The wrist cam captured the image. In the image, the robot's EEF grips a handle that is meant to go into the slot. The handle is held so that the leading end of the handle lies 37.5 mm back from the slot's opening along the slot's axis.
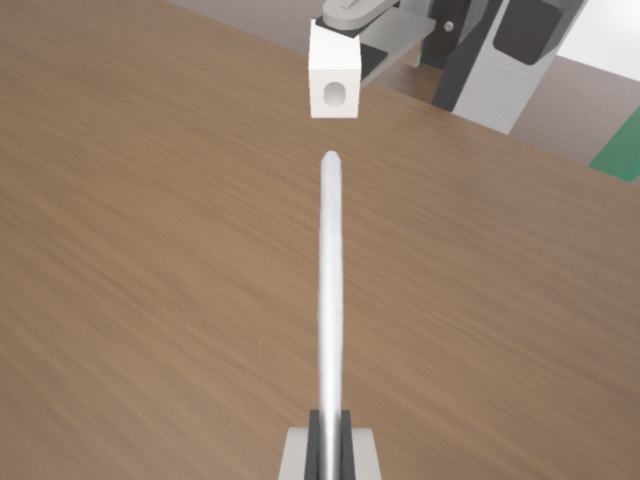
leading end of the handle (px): (331, 156)
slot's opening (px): (334, 94)
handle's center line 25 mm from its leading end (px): (331, 215)
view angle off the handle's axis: 45°
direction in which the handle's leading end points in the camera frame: [0.02, -0.86, 0.52]
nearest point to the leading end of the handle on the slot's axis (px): (334, 162)
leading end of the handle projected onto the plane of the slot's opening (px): (331, 89)
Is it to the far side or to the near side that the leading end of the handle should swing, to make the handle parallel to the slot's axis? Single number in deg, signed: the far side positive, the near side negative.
0
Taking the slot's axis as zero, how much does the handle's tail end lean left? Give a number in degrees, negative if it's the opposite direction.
0
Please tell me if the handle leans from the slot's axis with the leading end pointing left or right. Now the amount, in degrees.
0°
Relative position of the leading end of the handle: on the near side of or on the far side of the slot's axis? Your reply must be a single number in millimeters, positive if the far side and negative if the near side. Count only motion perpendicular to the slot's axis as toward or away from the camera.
-2.7
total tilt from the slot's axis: 0°
